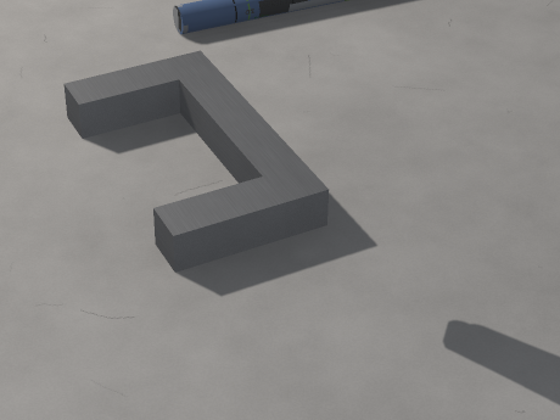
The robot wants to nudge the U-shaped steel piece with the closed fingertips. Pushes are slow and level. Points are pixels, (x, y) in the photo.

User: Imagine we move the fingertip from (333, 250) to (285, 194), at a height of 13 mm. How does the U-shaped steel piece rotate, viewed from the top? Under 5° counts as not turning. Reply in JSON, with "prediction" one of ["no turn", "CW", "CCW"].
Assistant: {"prediction": "no turn"}
